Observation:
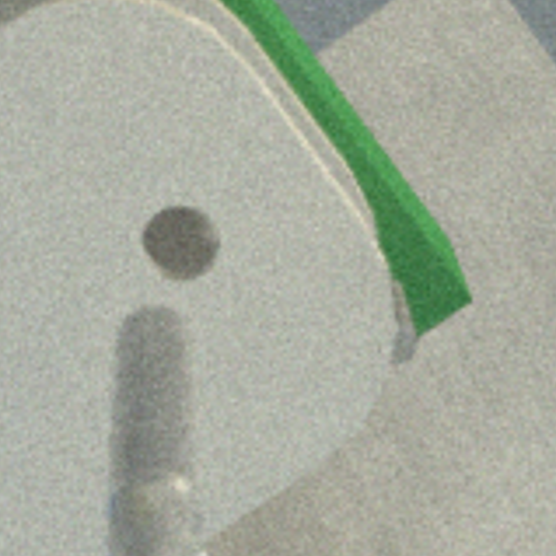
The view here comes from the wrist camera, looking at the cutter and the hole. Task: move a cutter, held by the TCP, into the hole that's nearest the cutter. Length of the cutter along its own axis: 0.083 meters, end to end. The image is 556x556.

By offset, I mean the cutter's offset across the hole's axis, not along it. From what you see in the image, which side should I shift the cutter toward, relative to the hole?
The right
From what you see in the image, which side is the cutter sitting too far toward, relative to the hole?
The left
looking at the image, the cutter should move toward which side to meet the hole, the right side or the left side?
the right side
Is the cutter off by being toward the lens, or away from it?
Toward the lens, 3.1 mm.
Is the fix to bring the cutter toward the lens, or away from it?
Away from the lens, 3.1 mm.
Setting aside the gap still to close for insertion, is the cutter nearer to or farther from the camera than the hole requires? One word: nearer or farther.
nearer
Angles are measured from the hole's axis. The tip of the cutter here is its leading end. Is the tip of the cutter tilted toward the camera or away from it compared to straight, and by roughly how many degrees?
Toward the camera, 2°
